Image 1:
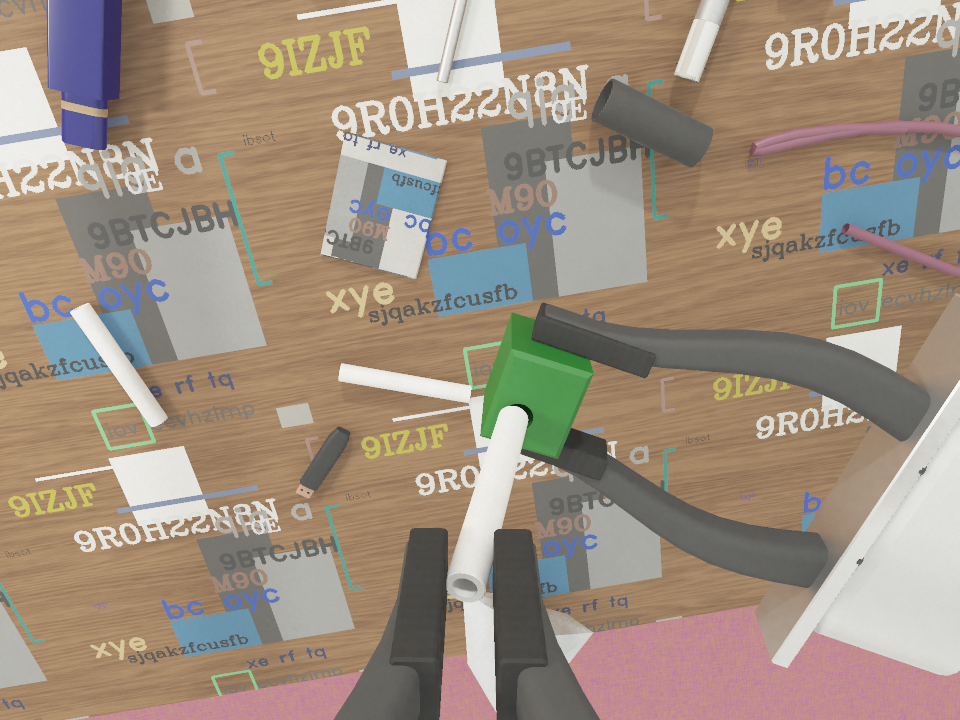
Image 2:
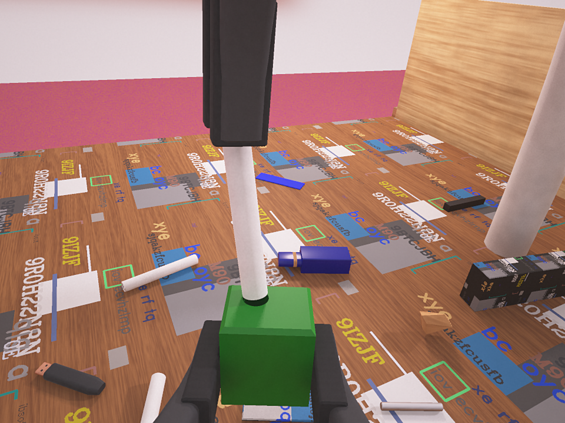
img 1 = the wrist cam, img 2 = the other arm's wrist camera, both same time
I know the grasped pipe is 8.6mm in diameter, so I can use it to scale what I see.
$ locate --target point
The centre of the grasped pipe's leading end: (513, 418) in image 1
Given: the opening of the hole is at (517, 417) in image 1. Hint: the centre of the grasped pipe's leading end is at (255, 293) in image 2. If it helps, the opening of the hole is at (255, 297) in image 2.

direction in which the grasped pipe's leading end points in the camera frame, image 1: [0.20, -0.47, 0.86]
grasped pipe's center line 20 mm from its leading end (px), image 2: (248, 238)
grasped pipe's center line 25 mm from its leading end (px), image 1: (497, 472)
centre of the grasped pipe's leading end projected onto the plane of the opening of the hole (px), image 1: (513, 417)
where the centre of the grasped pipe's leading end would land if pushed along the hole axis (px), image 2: (255, 295)
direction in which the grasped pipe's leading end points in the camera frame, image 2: [0.09, 0.95, 0.31]
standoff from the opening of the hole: 0.9 mm
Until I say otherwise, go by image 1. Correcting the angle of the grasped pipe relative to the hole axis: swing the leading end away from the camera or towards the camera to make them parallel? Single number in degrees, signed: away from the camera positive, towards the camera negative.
5
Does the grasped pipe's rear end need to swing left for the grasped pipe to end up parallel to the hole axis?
no
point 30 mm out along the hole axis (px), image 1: (518, 475)
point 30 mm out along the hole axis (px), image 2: (257, 217)
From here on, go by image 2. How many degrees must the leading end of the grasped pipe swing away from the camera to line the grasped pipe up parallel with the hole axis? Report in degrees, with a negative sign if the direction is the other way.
7
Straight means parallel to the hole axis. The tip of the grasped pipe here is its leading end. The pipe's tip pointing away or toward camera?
toward
